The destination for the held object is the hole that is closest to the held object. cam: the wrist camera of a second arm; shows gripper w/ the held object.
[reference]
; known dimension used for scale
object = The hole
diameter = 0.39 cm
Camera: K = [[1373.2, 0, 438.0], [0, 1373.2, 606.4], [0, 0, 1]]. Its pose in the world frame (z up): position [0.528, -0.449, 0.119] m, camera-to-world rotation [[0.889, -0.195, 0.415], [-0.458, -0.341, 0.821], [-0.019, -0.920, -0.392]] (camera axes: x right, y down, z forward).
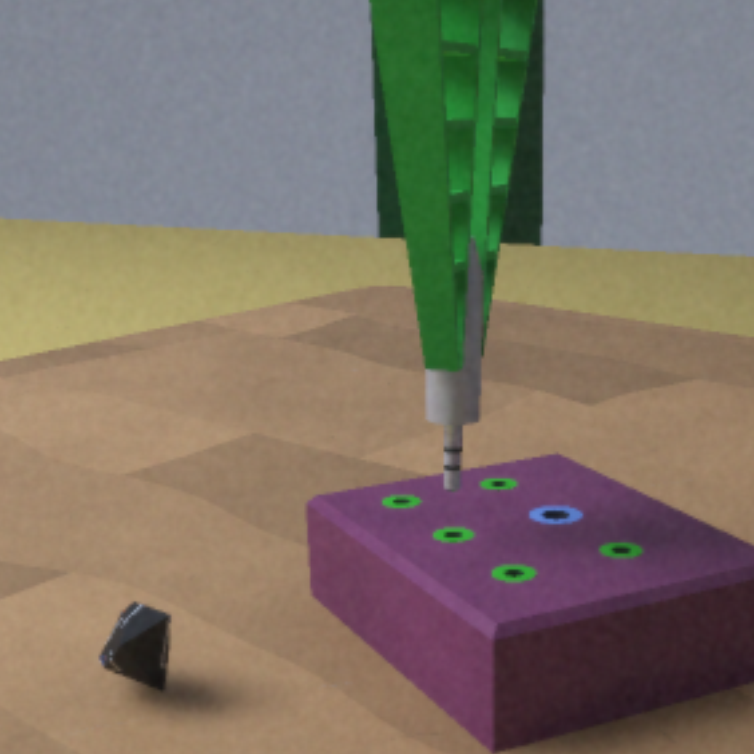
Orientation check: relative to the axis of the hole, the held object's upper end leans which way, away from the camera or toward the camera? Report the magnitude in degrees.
3° away
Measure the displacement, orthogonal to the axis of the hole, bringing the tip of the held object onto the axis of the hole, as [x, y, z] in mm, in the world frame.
[1.8, 3.1, 0.0]
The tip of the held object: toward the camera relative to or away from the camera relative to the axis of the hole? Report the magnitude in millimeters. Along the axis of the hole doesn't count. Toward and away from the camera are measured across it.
3.6 mm toward
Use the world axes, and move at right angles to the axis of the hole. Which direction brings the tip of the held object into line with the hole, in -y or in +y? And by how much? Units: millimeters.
3.1 mm +y
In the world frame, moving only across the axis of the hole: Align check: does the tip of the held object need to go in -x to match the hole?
No
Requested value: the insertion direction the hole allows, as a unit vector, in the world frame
[0.00, 0.00, -1.00]
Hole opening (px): [453, 534]
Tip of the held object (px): [452, 489]
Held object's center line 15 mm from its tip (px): [453, 413]
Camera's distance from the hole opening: 27.6 cm
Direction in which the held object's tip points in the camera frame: [-0.01, 0.94, 0.35]
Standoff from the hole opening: 10.7 mm
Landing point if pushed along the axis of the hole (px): [452, 541]
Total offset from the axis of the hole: 3.6 mm
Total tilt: 3°
